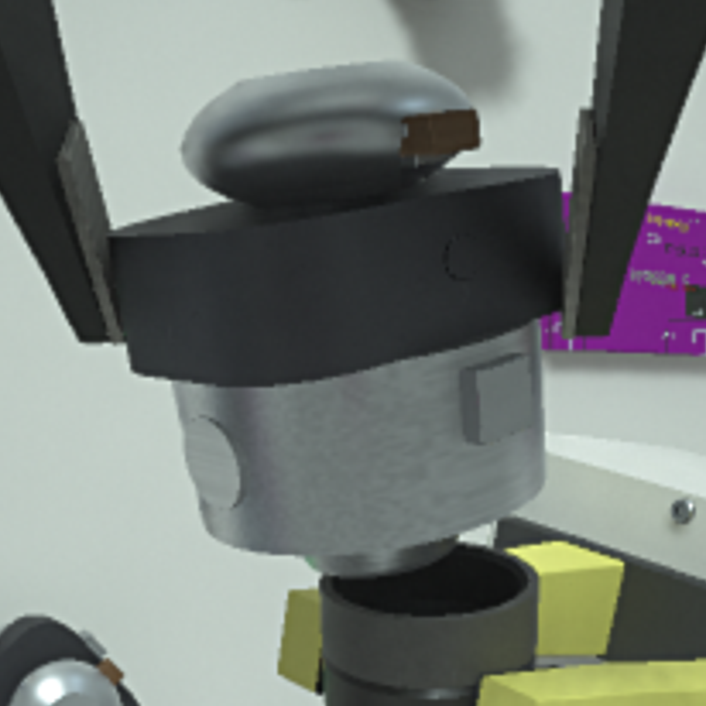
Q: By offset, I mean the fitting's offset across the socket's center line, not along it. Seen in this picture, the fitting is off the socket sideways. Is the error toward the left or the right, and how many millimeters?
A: Toward the left, 6 mm
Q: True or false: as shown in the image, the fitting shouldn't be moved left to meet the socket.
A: True
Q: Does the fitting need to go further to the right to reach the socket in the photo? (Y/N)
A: Y
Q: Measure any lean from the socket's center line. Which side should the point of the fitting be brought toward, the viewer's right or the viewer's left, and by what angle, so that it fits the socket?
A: The viewer's left, 6°
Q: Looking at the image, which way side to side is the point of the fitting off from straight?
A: Right
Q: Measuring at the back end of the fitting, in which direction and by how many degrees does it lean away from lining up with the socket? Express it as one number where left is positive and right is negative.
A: +6°
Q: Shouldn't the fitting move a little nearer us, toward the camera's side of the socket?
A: Yes
